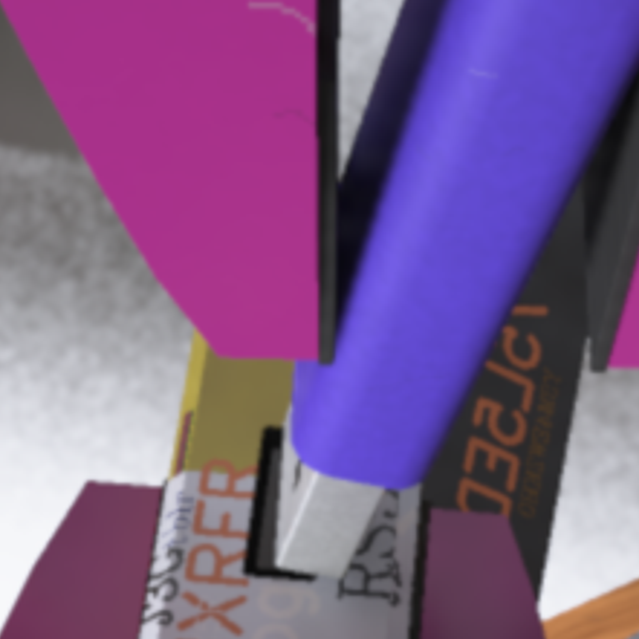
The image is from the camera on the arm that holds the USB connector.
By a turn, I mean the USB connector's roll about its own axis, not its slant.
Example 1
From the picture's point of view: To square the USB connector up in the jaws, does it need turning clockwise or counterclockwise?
Counterclockwise
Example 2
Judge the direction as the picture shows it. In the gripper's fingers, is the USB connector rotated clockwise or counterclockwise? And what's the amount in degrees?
Clockwise, 1.7°
